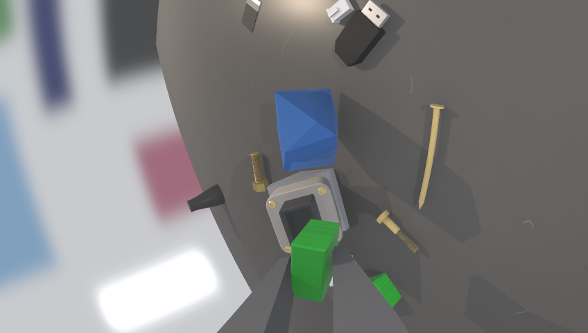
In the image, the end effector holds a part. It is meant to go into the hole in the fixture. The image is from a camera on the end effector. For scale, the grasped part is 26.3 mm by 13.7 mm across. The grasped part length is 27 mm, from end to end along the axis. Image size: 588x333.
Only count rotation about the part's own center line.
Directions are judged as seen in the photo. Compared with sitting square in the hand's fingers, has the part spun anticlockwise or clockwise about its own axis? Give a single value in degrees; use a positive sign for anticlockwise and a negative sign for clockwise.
-19
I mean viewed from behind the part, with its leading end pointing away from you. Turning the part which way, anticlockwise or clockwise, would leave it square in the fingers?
anticlockwise
